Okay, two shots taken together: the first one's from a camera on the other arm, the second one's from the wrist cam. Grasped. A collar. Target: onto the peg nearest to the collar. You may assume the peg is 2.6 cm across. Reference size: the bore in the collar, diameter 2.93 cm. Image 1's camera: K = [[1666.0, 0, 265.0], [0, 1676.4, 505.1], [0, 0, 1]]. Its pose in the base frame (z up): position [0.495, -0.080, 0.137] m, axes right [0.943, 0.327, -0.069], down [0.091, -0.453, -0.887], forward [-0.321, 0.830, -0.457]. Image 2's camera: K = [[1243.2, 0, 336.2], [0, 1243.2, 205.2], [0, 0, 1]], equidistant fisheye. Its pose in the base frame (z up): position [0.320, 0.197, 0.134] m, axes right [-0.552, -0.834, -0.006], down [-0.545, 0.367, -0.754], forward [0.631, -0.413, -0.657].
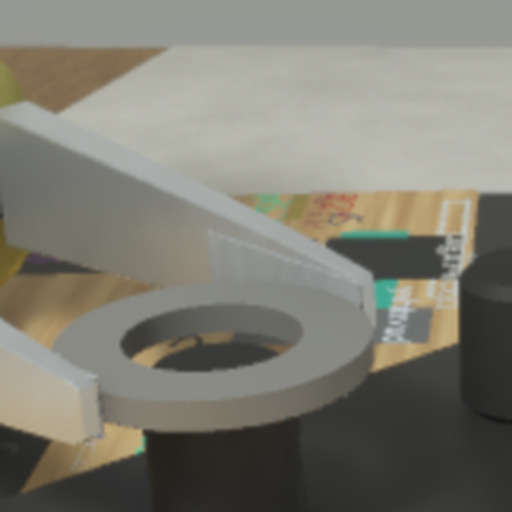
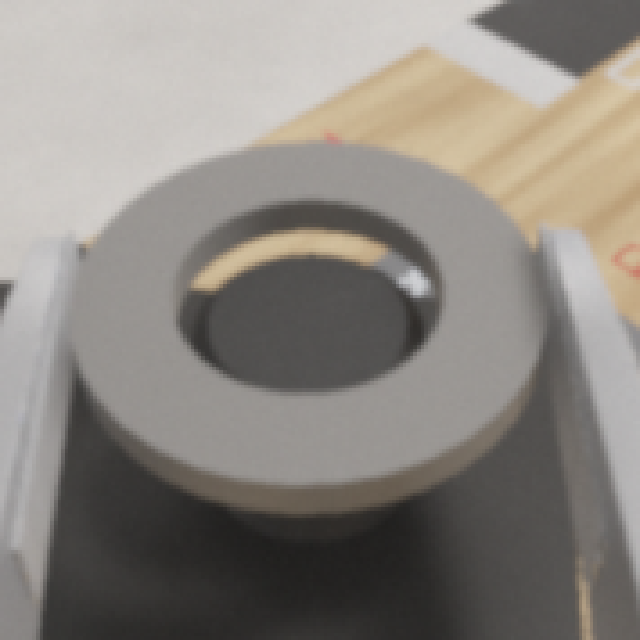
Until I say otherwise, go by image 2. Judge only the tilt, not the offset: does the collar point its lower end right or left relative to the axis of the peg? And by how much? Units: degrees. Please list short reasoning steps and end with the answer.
Lower end at (308, 322)
10 mm back along its center line: (306, 256)
If it were straight, that would be at (306, 255)
The difference has a component of 0.6 px left
At about 9.63 px/mm, that's 0.6 / 9.63 = 0.1 mm
Its top leans asin(0.1 / 10) = 1° that way, so its lower end points right
=> 1° right
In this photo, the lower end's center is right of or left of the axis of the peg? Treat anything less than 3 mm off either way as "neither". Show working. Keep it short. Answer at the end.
Lower end at (308, 322), peg at (307, 320)
Gap along the axis ≈ 0.3 mm
Pushed straight on, it lands at (308, 324)
Its miss has a component of 1.3 px right
Scale that way ≈ 9.11 px/mm
Offset = 1.3 / 9.11 = 0.1 mm
=> neither
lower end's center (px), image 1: (214, 365)
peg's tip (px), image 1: (217, 368)
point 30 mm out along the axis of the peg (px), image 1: (200, 184)
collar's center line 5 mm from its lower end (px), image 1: (211, 336)
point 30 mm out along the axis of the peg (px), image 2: (300, 99)
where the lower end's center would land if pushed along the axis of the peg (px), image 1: (214, 367)
